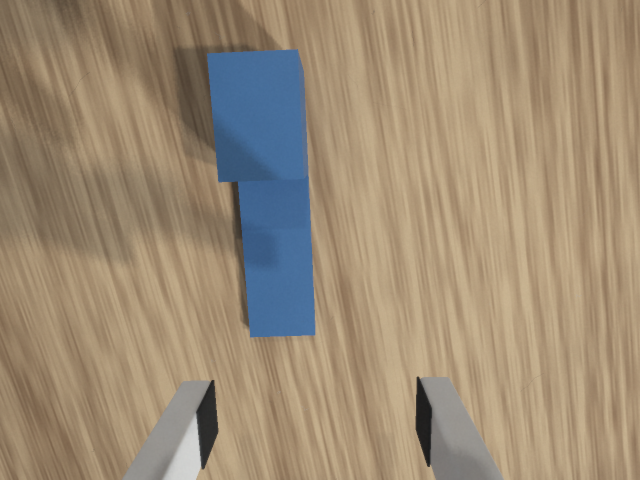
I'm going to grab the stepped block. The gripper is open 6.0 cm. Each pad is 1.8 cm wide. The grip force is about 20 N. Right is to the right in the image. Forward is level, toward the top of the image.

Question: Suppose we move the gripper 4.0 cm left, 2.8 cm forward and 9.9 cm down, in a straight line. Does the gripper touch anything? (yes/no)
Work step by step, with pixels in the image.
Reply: Path of the gripper's tip: (315, 404) to (242, 243)
Height above the table: 11.7 cm to 1.8 cm
Nothing is in the way.
Answer: no

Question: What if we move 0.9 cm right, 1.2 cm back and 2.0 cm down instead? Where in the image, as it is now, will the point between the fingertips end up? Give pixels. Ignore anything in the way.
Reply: (343, 401)

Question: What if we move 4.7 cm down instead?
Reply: (318, 337)

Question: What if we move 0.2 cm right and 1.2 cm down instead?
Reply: (322, 383)

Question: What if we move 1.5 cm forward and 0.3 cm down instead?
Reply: (315, 352)

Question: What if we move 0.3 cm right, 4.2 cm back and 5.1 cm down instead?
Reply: (326, 422)

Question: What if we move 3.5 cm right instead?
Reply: (432, 405)

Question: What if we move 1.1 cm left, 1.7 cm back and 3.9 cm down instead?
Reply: (291, 385)
